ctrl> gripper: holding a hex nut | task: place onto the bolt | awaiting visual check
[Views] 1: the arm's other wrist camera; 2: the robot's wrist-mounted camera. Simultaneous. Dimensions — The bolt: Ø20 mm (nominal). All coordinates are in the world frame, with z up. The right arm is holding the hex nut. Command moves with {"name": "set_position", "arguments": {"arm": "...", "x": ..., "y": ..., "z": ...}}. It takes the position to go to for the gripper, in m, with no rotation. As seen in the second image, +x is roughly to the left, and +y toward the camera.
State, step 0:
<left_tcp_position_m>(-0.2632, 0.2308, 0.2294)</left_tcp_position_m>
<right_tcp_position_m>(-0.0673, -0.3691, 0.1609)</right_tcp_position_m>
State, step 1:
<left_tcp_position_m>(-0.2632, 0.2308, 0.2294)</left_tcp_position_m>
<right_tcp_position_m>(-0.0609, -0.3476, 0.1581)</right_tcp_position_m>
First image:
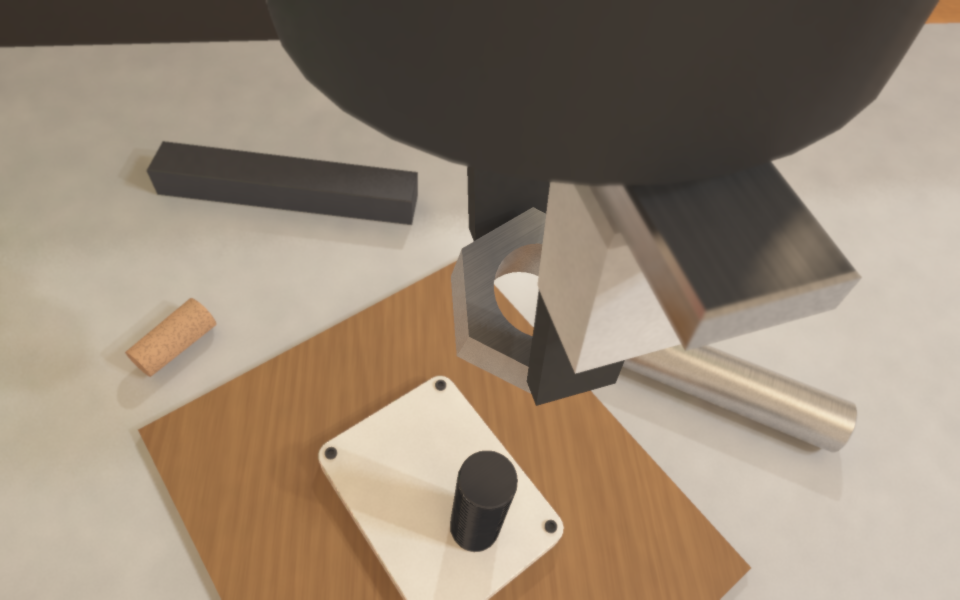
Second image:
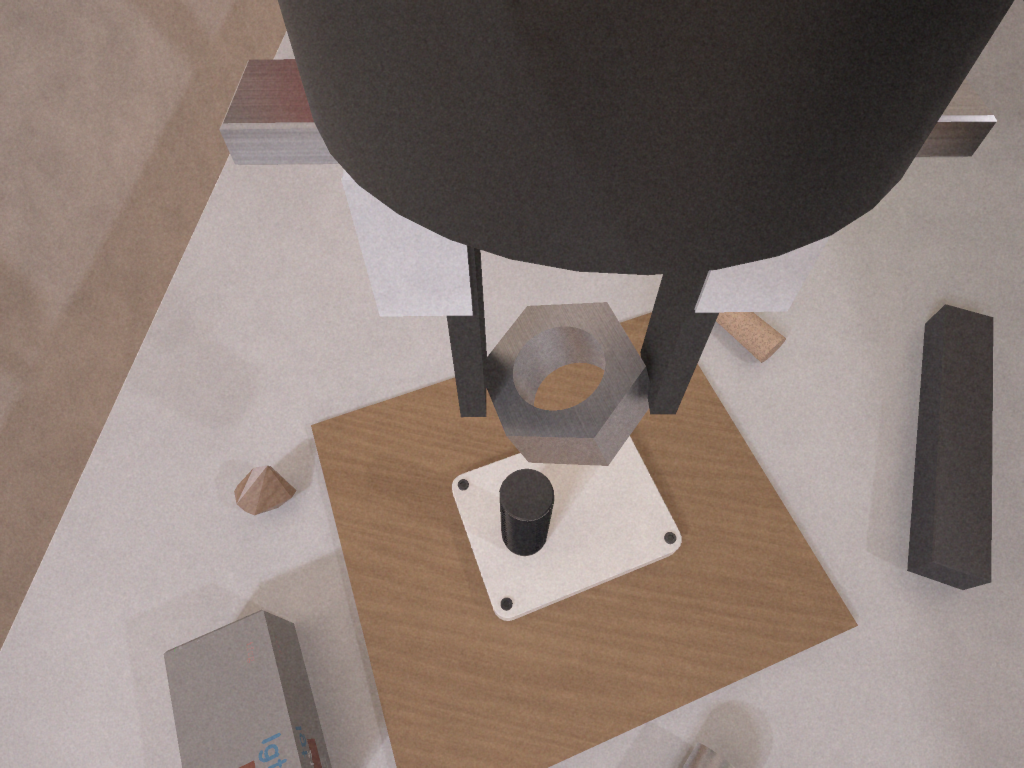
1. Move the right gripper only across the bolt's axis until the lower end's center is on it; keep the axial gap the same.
{"name": "set_position", "arguments": {"arm": "right", "x": -0.0509, "y": -0.3499, "z": 0.1581}}

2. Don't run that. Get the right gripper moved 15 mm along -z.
{"name": "set_position", "arguments": {"arm": "right", "x": -0.0609, "y": -0.3476, "z": 0.1431}}

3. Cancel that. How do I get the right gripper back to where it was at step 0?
{"name": "set_position", "arguments": {"arm": "right", "x": -0.0673, "y": -0.3691, "z": 0.1609}}
